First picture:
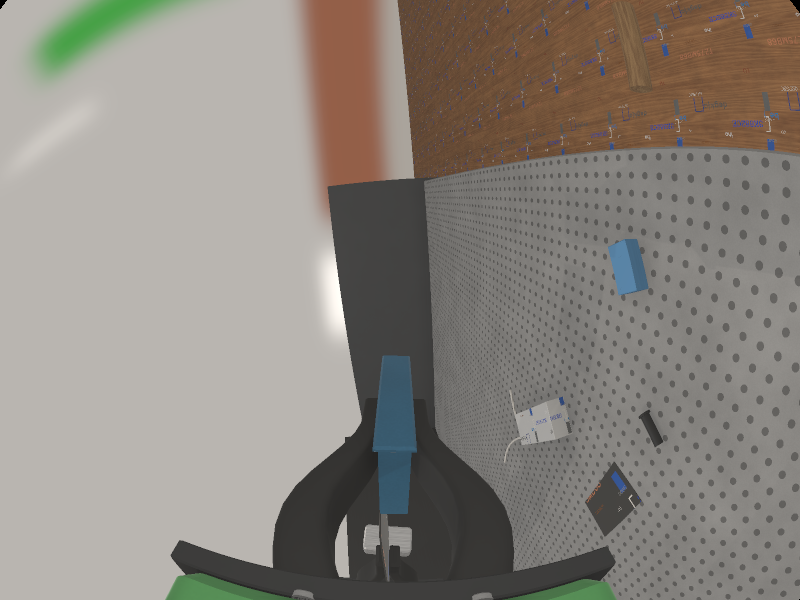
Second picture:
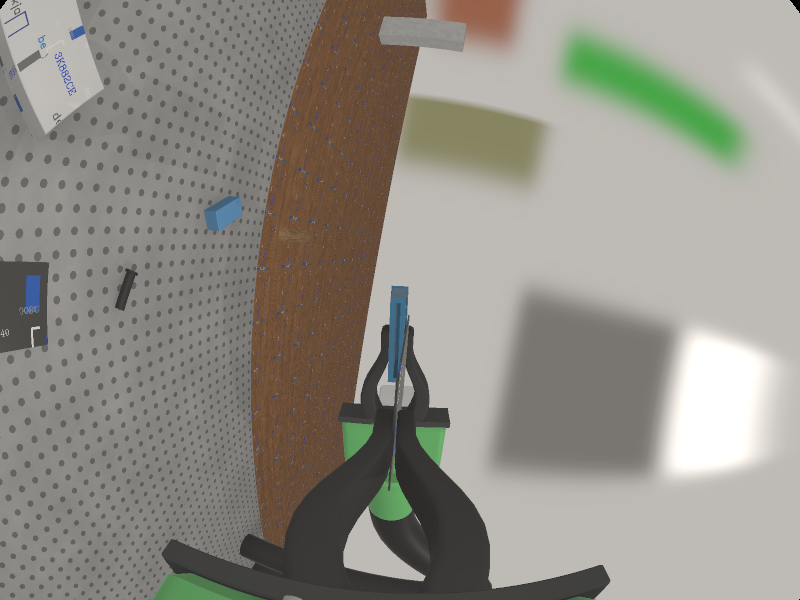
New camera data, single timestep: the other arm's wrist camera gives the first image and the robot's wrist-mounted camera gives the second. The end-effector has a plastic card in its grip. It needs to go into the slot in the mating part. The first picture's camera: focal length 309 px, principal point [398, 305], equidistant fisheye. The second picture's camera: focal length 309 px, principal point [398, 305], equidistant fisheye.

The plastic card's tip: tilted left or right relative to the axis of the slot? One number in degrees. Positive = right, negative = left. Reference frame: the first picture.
-2
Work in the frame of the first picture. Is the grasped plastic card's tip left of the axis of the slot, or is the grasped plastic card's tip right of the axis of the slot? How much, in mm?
6.8 mm left
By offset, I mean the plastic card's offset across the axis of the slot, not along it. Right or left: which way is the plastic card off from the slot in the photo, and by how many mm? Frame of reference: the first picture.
Left, 6.8 mm
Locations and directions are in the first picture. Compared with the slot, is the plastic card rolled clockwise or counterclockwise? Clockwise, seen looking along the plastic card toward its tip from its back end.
Clockwise
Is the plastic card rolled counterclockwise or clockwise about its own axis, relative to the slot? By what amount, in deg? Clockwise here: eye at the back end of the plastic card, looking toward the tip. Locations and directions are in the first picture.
2° clockwise
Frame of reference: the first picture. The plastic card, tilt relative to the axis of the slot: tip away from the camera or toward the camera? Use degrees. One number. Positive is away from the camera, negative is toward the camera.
0
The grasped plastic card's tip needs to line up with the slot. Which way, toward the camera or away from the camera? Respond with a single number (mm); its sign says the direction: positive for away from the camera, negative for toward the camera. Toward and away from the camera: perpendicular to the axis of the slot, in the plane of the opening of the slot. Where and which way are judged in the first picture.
-0.6
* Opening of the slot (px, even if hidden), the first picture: [394, 459]
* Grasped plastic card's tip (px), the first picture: [380, 491]
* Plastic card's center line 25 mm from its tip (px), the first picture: [383, 517]
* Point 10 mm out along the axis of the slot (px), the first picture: [394, 473]
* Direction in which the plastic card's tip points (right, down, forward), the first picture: [-0.02, -0.96, -0.29]
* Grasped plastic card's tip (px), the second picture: [405, 356]
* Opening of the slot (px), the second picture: [396, 342]
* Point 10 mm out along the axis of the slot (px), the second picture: [395, 347]
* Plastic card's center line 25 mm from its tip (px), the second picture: [403, 374]
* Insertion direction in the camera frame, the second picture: [0.04, -0.24, 0.97]
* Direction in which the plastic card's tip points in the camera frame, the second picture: [0.08, -0.23, 0.97]
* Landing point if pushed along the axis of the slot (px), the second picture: [406, 342]
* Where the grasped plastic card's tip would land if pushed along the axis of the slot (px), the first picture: [379, 458]
